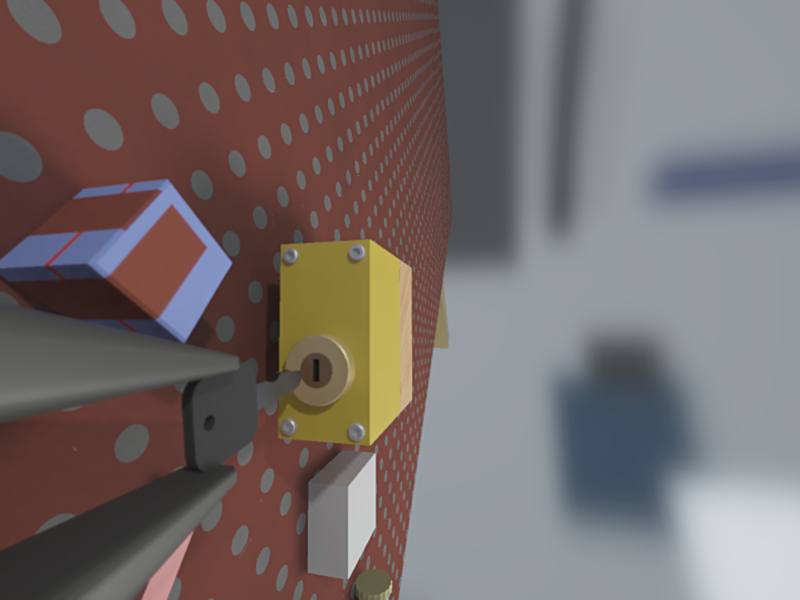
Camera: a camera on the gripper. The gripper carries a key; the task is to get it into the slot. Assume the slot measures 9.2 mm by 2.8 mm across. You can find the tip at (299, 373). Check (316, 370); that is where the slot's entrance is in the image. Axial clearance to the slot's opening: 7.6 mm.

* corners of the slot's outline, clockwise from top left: (313, 359), (319, 359), (319, 382), (313, 381)
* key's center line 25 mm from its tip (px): (260, 393)
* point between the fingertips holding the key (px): (217, 416)
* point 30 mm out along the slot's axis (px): (273, 383)
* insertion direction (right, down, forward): [0.23, 0.05, 0.97]
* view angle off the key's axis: 32.1 degrees
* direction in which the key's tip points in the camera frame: [0.22, -0.06, 0.97]
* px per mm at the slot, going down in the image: 2.5
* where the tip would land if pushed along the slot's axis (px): (309, 370)

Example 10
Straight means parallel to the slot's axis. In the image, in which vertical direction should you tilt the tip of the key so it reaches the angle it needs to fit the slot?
Down

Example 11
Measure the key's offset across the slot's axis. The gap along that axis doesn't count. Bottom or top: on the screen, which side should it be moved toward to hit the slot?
bottom

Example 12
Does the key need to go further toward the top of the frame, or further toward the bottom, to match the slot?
Further toward the bottom

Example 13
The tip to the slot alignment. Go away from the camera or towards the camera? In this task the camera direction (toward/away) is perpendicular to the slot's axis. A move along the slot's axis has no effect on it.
towards
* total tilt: 6.3 degrees
